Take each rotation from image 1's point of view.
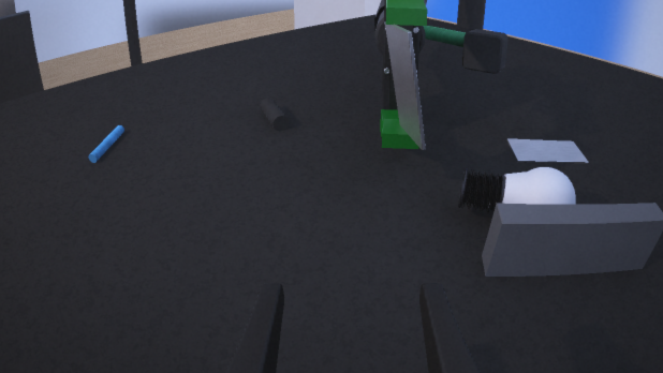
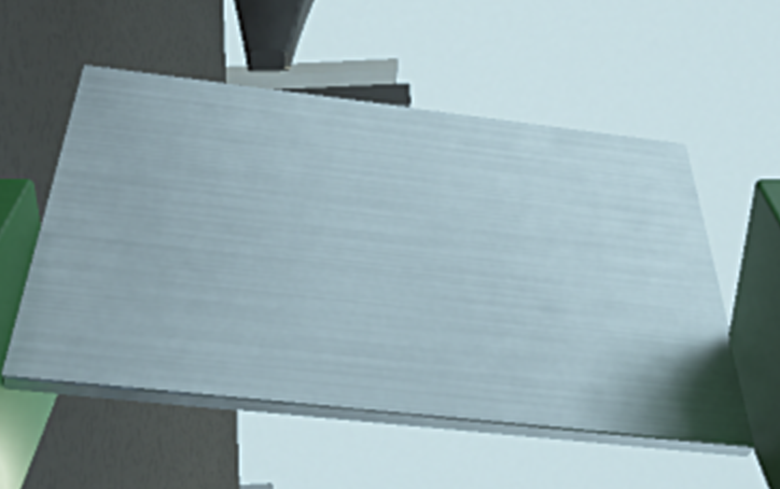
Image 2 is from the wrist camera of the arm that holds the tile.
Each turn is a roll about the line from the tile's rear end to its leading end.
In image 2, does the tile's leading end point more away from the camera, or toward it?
Away
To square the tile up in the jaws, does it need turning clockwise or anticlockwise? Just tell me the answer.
Clockwise
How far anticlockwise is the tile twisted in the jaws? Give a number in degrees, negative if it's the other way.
+11
